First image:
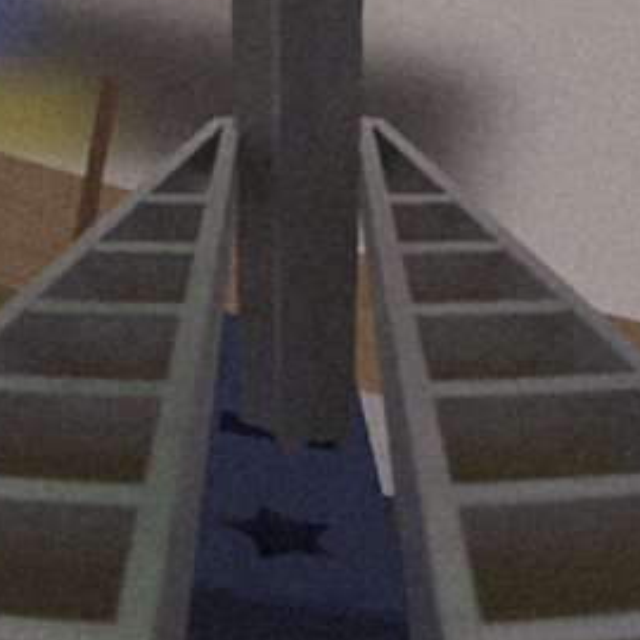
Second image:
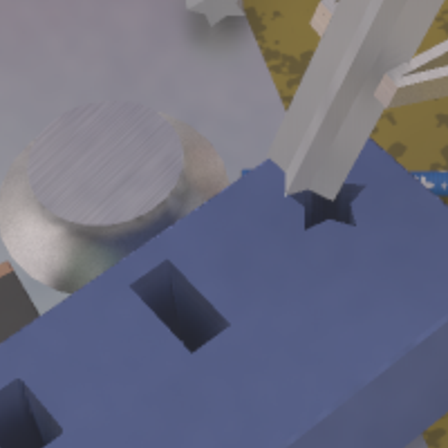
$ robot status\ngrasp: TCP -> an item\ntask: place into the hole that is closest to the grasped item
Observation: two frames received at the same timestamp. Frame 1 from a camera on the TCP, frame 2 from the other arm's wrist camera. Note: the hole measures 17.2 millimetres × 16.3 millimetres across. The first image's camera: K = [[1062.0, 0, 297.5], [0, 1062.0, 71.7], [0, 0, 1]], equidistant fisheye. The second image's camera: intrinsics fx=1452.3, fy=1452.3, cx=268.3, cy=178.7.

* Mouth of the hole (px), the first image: (281, 533)
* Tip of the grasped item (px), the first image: (302, 421)
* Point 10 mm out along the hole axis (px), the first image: (296, 469)
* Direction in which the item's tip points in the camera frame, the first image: [0.00, 0.96, 0.28]
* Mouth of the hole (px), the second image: (326, 199)
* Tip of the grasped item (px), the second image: (306, 169)
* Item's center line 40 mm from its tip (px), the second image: (373, 39)
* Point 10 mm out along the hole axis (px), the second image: (326, 170)
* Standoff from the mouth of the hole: 15.0 mm
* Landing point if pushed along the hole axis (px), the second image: (307, 213)
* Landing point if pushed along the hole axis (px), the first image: (280, 516)
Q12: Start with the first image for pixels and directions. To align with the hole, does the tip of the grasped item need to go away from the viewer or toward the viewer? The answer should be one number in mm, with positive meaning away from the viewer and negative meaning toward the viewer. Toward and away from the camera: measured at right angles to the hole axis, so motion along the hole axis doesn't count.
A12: -5.2
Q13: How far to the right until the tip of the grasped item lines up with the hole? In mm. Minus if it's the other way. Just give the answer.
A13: 0.7
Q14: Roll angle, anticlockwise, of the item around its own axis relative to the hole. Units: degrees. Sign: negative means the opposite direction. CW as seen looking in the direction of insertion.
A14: 0
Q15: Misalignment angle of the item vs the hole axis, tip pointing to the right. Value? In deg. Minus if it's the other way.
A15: 10
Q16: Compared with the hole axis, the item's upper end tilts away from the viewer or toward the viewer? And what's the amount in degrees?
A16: Toward, 15 degrees
